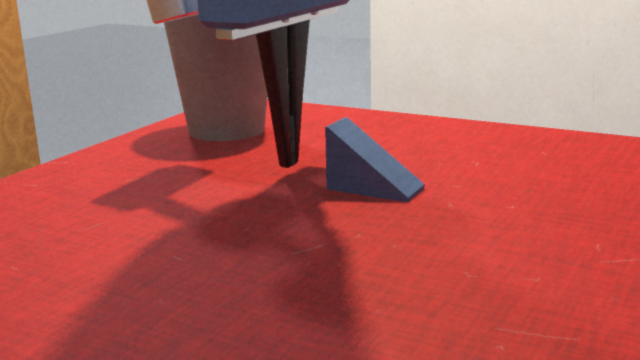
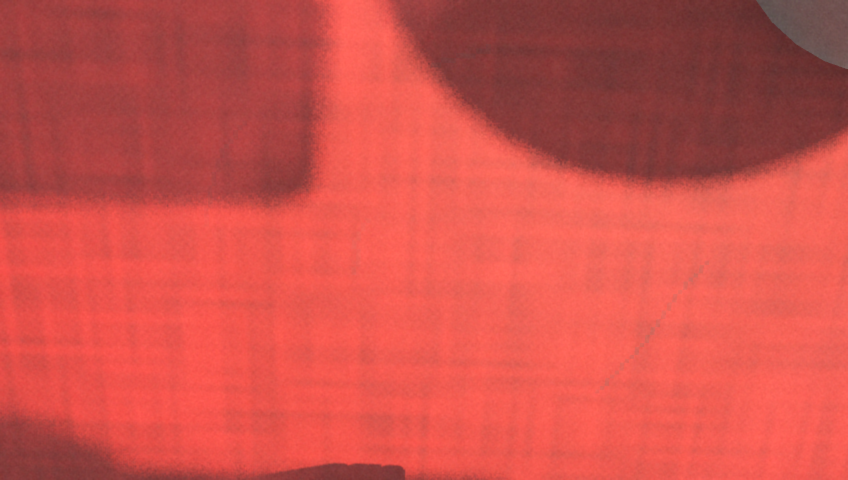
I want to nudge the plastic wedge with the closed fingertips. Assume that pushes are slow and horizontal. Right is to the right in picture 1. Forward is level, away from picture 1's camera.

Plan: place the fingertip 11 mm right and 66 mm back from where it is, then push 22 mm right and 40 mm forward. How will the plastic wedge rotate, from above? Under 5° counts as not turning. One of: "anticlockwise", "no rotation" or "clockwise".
clockwise
